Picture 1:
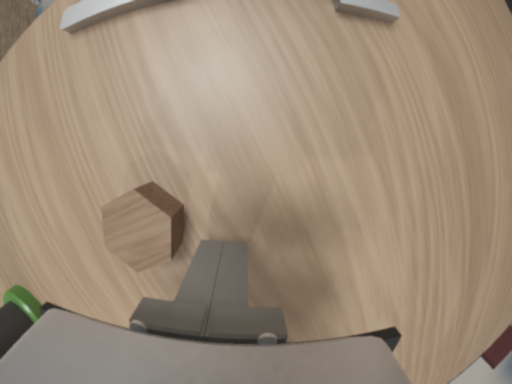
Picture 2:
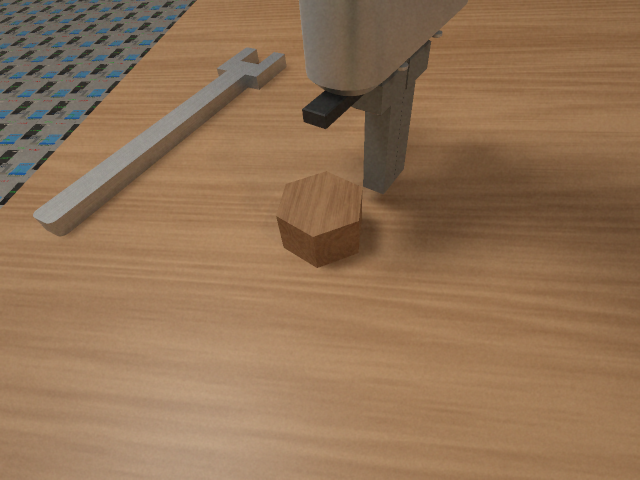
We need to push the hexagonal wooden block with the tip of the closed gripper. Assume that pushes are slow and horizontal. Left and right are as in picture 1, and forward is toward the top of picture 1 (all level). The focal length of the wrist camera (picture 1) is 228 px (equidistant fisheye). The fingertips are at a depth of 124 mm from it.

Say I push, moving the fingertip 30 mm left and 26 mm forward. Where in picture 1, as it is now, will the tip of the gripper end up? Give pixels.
(167, 207)

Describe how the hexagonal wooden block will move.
It slides, and turns counterclockwise by about 20° (seen from above).
